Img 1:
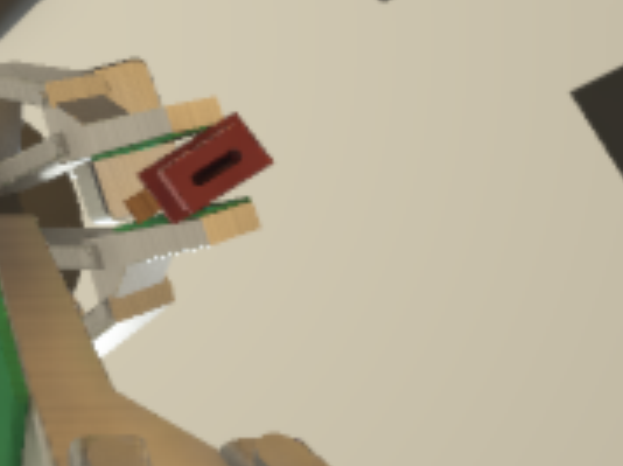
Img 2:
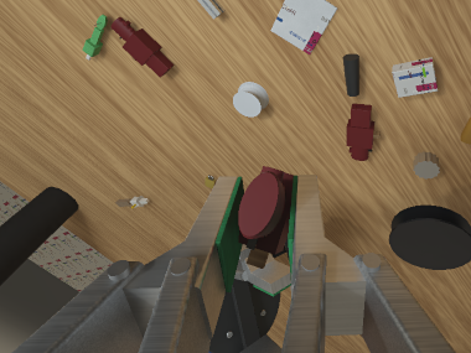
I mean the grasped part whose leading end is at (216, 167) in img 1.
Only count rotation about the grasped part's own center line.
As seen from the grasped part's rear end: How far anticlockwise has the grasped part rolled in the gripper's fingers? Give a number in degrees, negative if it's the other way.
-18
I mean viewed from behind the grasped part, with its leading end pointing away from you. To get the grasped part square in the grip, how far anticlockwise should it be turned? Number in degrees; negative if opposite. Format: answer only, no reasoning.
18
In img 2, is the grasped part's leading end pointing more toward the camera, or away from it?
away
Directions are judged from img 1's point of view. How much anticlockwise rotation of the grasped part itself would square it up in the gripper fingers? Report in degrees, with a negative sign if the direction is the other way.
-18
